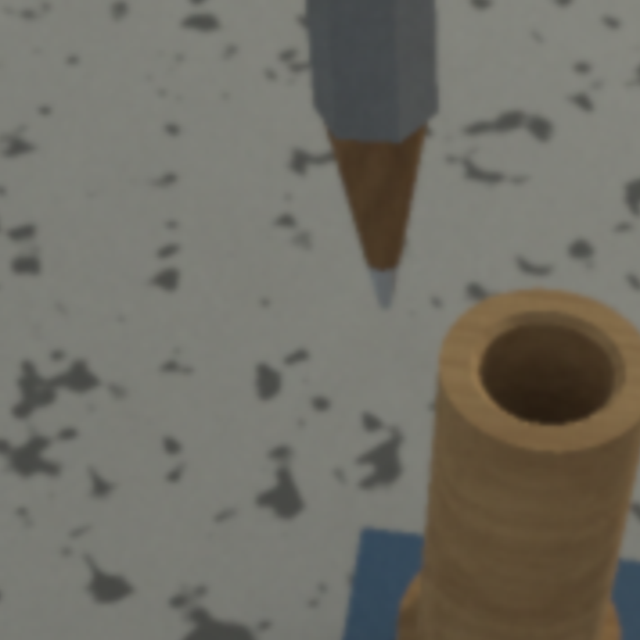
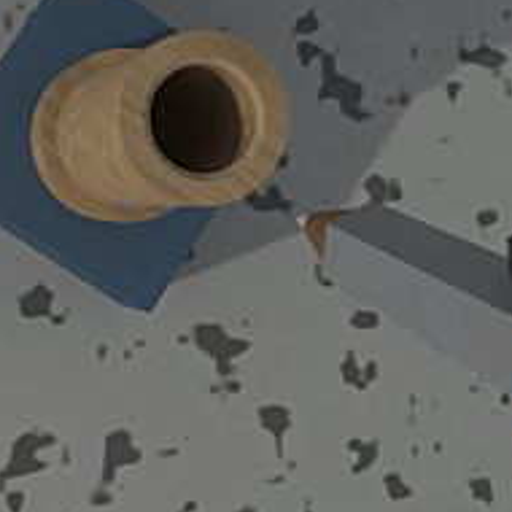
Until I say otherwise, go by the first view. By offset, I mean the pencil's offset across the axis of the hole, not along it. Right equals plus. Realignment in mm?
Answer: 15 mm

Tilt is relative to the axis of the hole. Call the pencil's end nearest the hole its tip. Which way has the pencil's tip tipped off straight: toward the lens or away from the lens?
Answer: Toward the lens, by 7°.

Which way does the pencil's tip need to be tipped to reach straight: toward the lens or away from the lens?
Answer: Away from the lens, by 7°.

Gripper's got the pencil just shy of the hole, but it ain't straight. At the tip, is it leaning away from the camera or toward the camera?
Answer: Toward

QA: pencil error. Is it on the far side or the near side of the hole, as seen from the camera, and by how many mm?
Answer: Far side, 4 mm

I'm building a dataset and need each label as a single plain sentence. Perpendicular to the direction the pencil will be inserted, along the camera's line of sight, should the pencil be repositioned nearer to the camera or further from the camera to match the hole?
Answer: It should be repositioned nearer to the camera.

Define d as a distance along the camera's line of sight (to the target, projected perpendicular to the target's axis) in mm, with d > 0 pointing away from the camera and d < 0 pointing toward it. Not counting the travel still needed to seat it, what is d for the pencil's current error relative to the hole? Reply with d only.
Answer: 4

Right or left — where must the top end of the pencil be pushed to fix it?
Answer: It must be pushed to the right.

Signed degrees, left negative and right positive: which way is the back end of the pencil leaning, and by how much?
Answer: -5°
